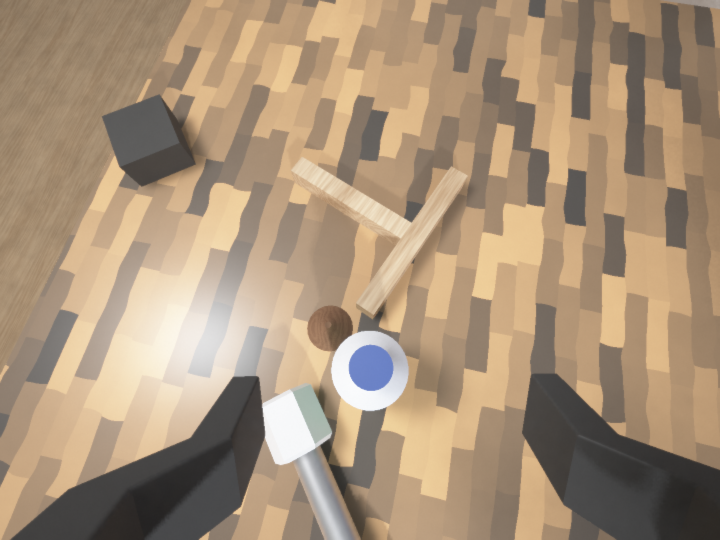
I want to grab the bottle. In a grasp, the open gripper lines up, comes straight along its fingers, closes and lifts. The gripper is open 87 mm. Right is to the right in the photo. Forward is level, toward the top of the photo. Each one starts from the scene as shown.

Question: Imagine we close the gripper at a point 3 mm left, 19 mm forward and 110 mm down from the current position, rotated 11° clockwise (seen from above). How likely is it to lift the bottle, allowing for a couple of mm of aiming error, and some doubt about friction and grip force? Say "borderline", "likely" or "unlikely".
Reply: likely

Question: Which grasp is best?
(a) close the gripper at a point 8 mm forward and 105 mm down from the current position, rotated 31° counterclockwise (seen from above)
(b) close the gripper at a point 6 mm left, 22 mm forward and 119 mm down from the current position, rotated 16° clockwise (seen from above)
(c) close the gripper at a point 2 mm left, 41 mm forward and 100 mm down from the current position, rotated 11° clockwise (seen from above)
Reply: (b)

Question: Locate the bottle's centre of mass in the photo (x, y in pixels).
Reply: (369, 370)

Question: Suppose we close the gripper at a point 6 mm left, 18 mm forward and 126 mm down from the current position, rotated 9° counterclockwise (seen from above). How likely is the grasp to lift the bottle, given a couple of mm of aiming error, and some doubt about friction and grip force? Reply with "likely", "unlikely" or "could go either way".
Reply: likely

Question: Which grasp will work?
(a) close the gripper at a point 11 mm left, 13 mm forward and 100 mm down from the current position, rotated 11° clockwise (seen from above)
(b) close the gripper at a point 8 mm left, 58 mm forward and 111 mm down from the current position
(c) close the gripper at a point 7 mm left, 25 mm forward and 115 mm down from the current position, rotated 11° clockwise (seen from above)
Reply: (c)

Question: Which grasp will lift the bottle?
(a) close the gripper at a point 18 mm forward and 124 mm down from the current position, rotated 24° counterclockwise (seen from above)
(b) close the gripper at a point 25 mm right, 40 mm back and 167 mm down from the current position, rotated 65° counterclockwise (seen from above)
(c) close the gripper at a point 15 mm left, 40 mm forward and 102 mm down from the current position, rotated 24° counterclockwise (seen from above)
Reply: (a)

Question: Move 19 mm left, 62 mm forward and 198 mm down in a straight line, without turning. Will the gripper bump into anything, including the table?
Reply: Yes
